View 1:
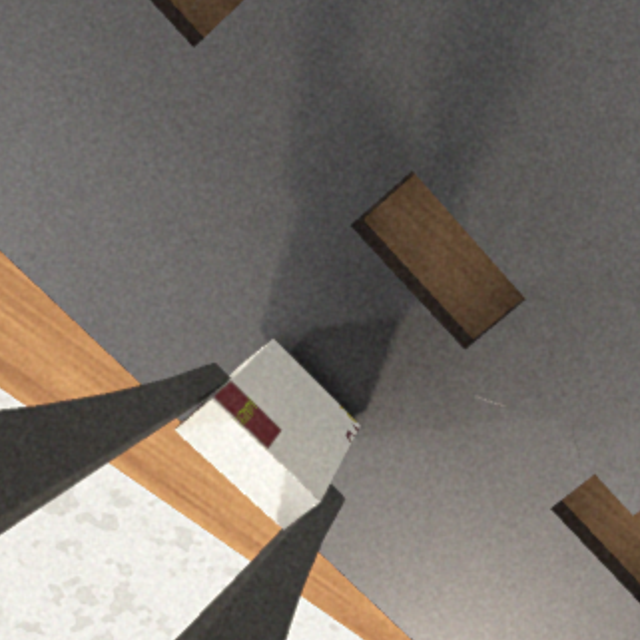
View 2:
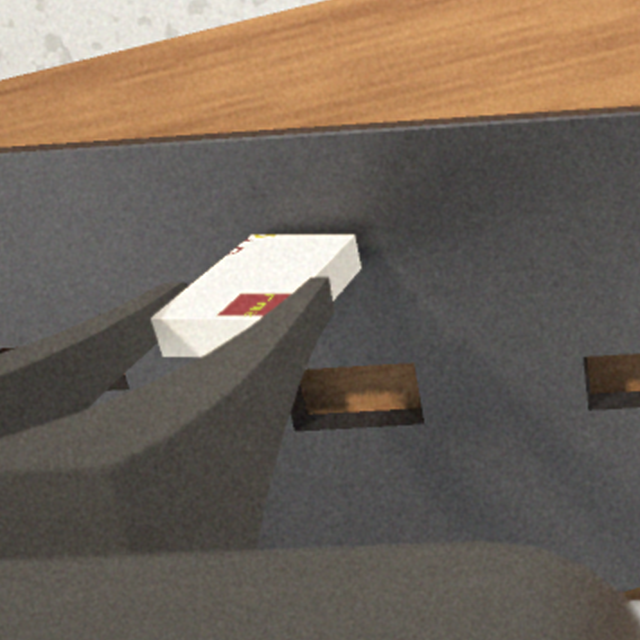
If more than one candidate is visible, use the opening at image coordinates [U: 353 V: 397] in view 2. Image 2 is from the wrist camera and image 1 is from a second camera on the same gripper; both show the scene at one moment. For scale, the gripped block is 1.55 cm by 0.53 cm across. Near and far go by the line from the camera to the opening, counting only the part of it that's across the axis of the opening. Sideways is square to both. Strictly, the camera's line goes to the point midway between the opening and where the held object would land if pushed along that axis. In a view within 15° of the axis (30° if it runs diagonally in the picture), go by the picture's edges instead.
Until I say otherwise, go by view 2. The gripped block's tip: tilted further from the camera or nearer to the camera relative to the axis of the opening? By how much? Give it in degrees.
nearer, 7 deg

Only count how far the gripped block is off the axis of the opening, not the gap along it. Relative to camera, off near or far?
Near

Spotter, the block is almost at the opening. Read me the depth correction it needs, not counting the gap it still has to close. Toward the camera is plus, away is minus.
-16 mm

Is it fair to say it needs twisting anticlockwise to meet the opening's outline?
Yes

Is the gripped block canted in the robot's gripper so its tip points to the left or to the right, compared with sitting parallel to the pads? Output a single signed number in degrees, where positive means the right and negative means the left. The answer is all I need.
5

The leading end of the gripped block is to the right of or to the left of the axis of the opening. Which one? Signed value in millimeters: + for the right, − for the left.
-19

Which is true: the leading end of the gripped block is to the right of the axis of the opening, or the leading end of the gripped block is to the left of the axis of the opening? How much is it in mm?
left, 19 mm
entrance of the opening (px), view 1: (439, 263)
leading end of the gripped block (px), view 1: (302, 395)
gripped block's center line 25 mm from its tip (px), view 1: (249, 465)
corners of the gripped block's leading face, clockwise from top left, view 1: (242, 363), (273, 338), (360, 425), (330, 449)
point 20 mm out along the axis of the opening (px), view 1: (398, 295)
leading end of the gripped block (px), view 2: (306, 251)
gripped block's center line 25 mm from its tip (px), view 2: (219, 336)
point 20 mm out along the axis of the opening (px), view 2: (307, 466)
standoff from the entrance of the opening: 2 mm
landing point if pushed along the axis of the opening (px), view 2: (312, 246)
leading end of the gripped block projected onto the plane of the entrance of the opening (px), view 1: (308, 389)
